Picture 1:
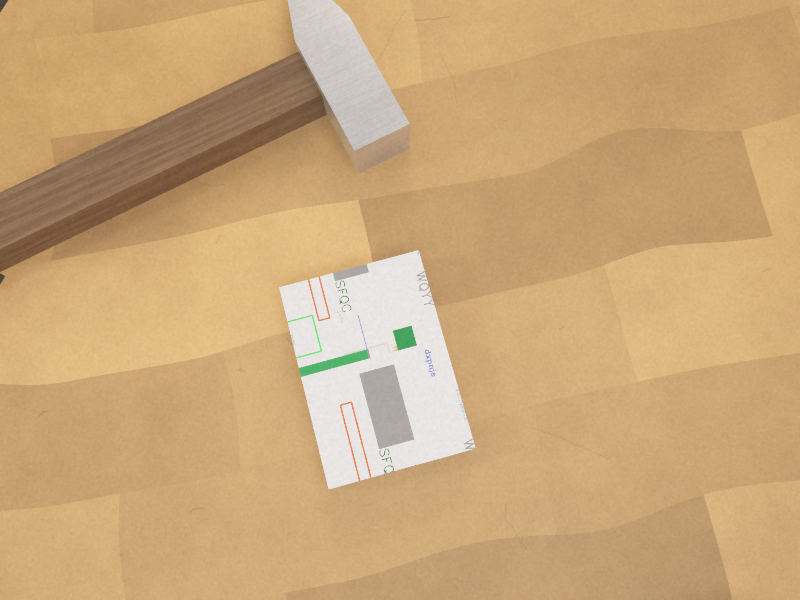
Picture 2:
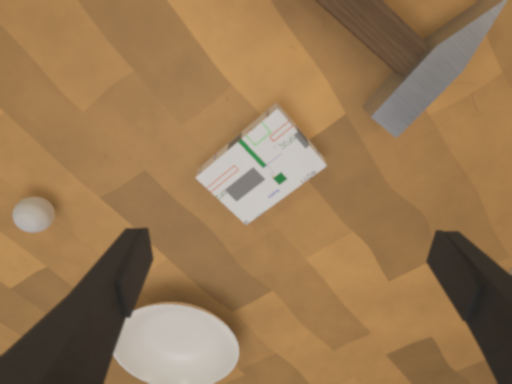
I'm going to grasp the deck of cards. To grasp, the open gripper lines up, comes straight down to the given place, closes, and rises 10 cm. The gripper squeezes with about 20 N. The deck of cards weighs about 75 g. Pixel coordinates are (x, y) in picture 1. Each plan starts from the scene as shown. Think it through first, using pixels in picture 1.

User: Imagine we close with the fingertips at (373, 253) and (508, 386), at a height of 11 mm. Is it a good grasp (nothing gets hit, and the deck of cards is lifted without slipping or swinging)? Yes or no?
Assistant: Way in: clear.
The fingers overlap it by 7 mm from their tips.
They meet a corner or a slope.
That's too steep for friction to hold.
Answer: No

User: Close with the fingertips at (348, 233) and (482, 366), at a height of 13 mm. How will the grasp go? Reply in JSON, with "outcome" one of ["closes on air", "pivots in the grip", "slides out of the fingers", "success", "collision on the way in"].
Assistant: Way in: clear.
The fingers overlap it by 4 mm from their tips.
They meet a corner or a slope.
That's too steep for friction to hold.
Answer: {"outcome": "slides out of the fingers"}
